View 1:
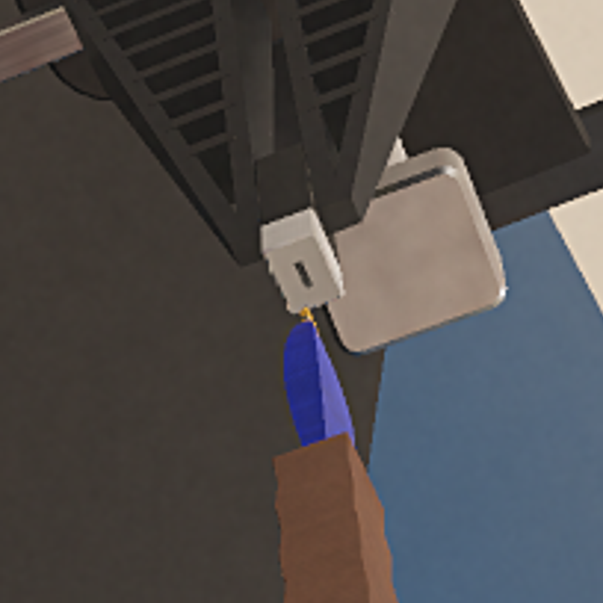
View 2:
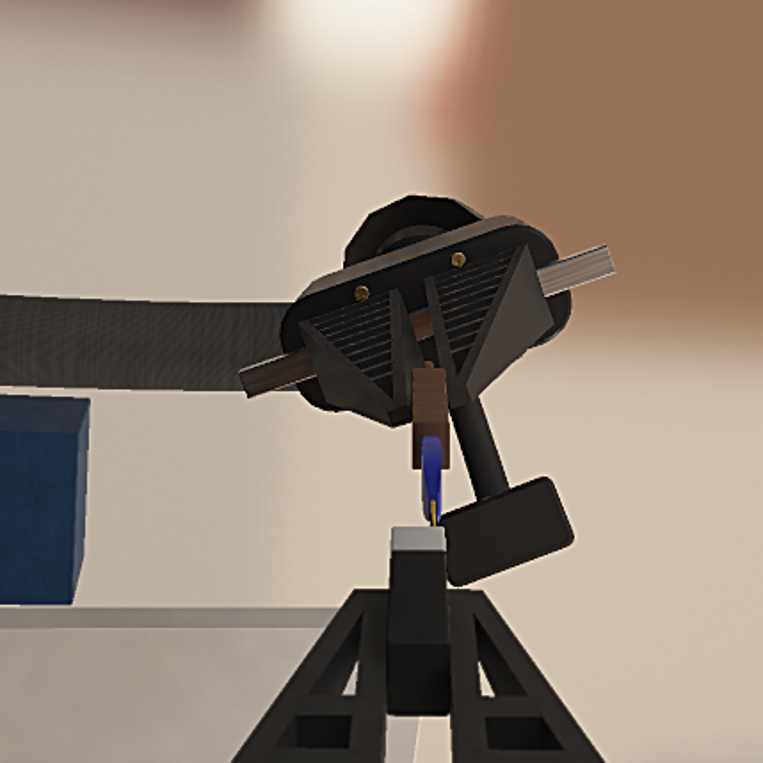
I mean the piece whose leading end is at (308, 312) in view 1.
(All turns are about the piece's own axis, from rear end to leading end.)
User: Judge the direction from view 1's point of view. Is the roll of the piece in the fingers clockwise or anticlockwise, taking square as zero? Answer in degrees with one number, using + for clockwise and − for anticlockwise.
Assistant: -19

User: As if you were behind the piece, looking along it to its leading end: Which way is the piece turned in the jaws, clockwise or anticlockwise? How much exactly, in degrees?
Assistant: 19° anticlockwise

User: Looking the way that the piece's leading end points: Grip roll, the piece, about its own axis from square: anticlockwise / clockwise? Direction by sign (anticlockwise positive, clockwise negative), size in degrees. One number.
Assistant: +19

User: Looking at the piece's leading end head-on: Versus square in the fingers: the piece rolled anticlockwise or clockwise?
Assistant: clockwise
